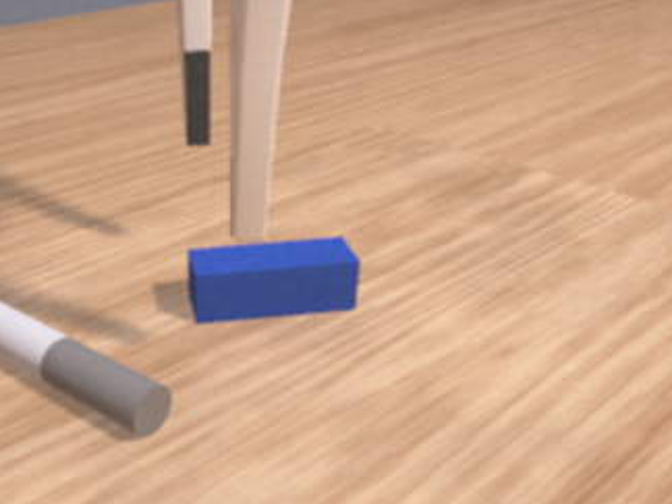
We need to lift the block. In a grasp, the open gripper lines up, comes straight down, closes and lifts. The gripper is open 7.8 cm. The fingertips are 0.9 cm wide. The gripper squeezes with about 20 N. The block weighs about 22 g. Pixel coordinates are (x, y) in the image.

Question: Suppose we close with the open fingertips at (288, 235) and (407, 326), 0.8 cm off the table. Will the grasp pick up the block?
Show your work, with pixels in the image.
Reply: Way in: clear.
The fingers overlap it by 1.2 cm from their tips.
Width at the pads: 2.1 cm
Once gripped, the pads press on it about 5° from head-on.
Weight: about 22 g
Center of mass: (270, 279), 2.7 cm horizontally from the middle of where it's gripped
The pads can hold that.
Answer: Yes.
